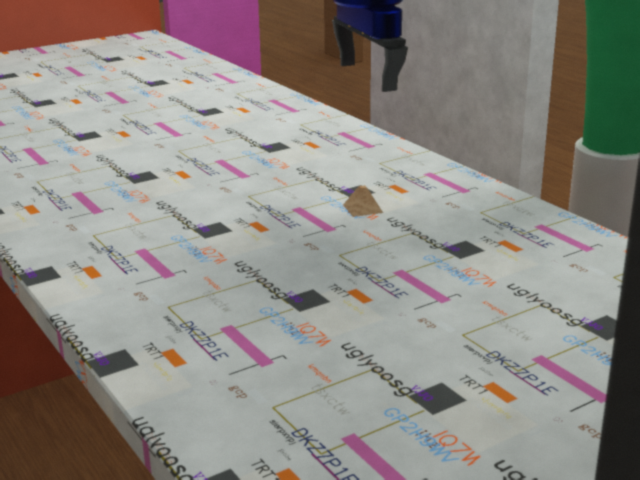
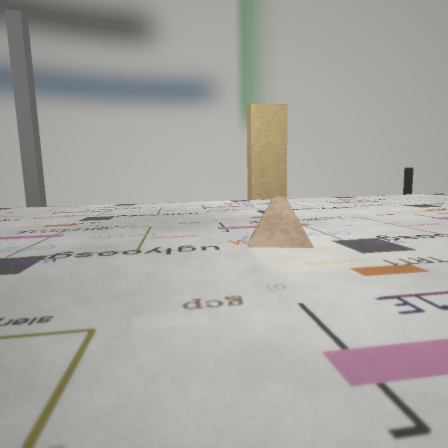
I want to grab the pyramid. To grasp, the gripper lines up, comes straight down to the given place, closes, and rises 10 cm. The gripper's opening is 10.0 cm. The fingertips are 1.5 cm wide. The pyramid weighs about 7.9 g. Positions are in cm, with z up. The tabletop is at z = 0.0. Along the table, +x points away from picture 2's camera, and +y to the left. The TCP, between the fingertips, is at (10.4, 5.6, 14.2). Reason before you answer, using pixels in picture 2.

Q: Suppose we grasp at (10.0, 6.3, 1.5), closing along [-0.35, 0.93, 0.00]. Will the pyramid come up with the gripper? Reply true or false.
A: Open fingertips: (198, 225) and (360, 213)
Their height above the table: 1.5 cm
Way in: clear.
The fingers overlap it by 1.1 cm from their tips.
They meet a corner or a slope.
That's too steep for friction to hold.
Answer: false
